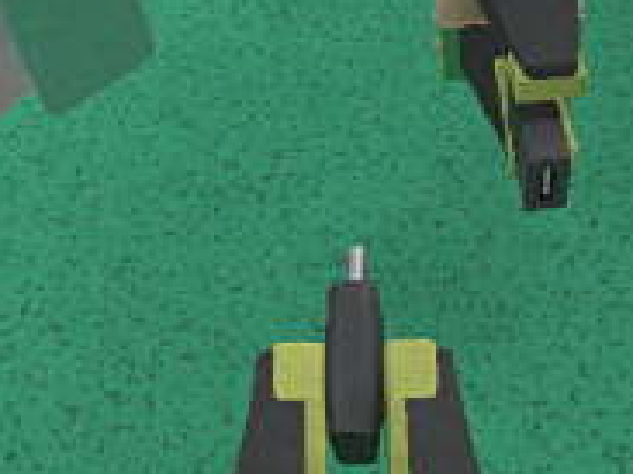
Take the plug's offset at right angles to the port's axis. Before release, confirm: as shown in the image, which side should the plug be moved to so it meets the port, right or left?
Right

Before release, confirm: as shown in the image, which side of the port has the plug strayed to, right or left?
Left

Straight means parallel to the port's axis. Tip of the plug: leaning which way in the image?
Right

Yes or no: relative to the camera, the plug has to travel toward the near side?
No

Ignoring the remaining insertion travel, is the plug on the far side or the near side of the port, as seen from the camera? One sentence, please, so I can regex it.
It is on the near side.
